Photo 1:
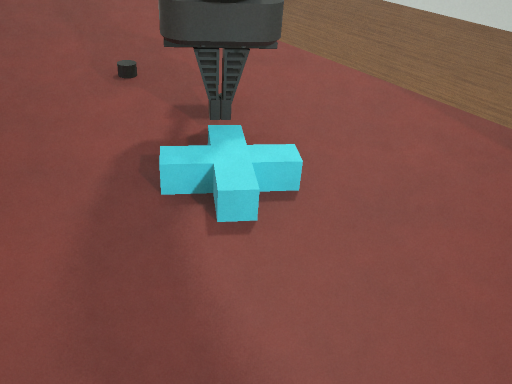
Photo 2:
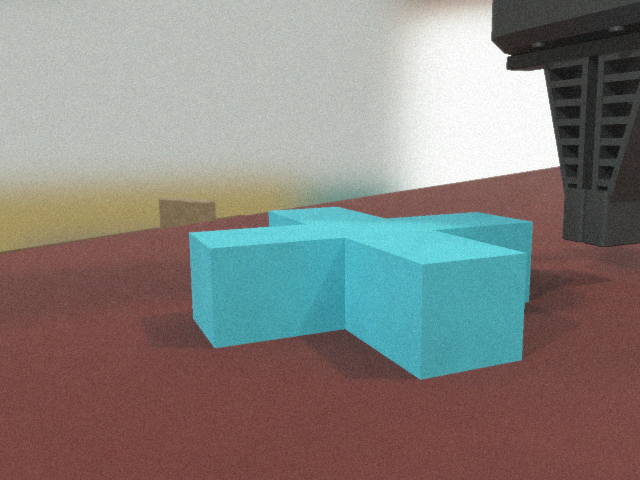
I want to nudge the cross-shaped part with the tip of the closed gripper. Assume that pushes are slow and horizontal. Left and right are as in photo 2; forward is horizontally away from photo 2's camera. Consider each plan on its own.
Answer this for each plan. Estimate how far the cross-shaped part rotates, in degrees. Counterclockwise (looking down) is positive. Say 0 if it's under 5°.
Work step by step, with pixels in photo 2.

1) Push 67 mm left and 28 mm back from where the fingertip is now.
Center of mass: (367, 268)
Path: (601, 241) to (436, 258)
The line of the push goes through the center of mass.
That leaves almost no lever to turn it.
Answer: 0

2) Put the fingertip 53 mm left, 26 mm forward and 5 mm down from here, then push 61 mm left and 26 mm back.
Center of mass: (367, 268)
Path: (443, 244) to (294, 259)
Looking along the push, its line passes 44 mm right of the center of mass.
Pushing on the right turns it counterclockwise.
Answer: 27

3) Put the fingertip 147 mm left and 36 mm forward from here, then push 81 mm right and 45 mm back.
Center of mass: (367, 268)
Path: (222, 229) to (428, 246)
Looking along the push, its line passes 37 mm left of the center of mass.
Pushing on the left turns it clockwise.
Answer: -33
